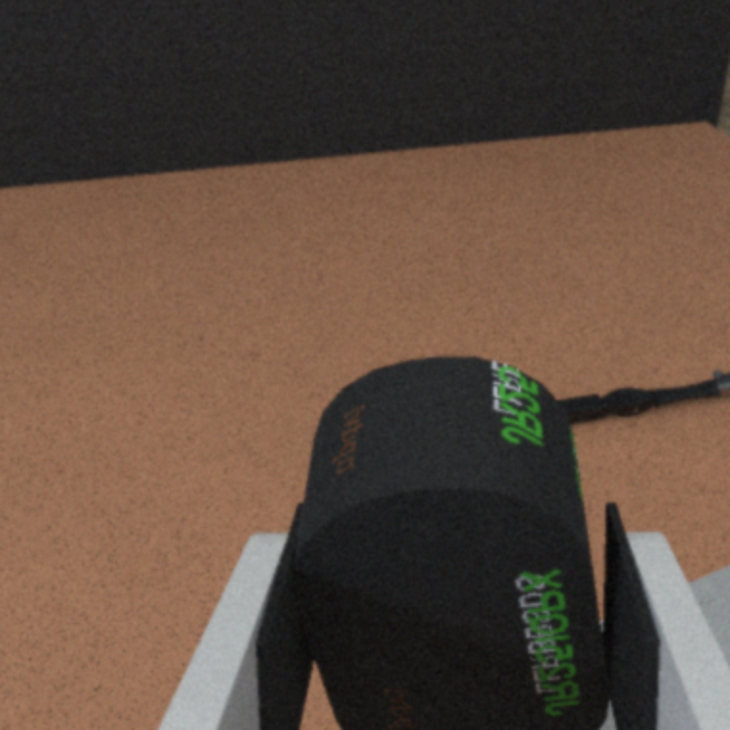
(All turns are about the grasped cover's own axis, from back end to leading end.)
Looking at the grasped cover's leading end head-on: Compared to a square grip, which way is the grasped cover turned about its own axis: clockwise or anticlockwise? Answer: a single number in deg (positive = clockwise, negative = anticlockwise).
8.7
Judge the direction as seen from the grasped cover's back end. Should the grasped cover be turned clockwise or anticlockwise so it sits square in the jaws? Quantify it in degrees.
8.7° clockwise
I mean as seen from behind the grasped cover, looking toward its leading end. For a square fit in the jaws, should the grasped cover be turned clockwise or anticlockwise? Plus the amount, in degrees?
8.7° clockwise
